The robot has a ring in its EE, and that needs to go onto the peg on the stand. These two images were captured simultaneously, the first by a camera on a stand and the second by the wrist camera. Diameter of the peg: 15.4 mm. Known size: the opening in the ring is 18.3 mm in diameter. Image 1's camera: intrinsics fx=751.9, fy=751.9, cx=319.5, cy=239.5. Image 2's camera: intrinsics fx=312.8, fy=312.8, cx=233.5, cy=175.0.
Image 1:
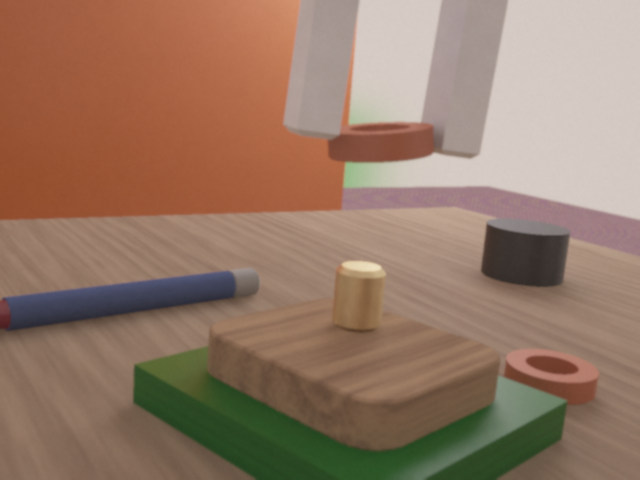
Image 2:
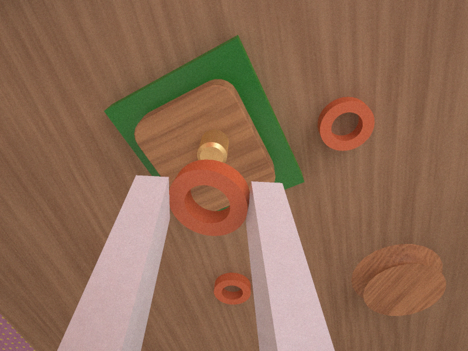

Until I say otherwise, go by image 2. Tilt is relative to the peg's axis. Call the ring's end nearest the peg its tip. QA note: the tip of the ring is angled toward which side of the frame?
Right
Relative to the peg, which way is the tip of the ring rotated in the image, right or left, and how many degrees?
Right, 8 degrees
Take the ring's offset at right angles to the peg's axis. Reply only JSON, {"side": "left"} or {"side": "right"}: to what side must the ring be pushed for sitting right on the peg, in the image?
{"side": "left"}
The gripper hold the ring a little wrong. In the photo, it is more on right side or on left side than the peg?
Right side
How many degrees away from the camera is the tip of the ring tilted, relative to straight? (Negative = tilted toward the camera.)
-2°
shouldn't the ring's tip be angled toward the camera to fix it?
no
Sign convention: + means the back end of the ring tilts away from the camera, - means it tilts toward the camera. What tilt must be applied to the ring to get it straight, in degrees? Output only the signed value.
-2
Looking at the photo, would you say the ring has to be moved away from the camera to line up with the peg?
Yes
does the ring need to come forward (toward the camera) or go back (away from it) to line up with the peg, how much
back, 2.2 mm
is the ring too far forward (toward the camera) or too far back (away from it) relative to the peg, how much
too far forward, 2.2 mm
